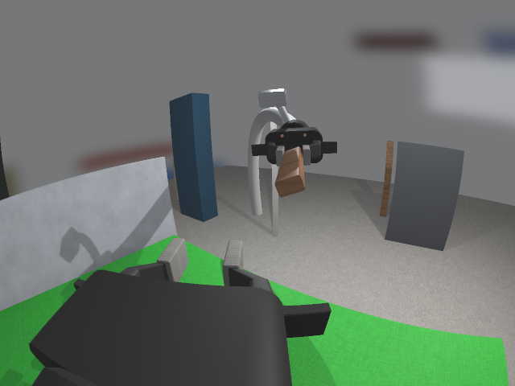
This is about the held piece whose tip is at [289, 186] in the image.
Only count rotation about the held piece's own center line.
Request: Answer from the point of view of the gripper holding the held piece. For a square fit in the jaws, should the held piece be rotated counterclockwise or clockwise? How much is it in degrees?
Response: 17° counterclockwise

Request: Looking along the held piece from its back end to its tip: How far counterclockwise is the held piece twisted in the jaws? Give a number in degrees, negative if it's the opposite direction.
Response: -17

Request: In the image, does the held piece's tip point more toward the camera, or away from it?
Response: Toward

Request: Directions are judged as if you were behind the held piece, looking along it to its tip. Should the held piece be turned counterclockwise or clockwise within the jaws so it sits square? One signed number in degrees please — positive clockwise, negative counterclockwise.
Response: -17

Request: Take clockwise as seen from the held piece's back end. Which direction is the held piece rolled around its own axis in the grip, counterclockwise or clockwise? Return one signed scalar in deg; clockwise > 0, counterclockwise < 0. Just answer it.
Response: +17
